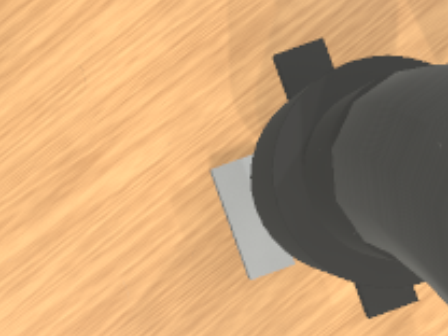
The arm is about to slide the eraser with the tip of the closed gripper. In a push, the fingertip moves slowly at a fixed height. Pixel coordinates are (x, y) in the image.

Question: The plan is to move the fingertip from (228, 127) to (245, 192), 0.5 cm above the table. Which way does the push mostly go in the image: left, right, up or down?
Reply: down

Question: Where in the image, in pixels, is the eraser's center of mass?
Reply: (251, 216)

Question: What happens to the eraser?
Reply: It slides along with almost no turn.
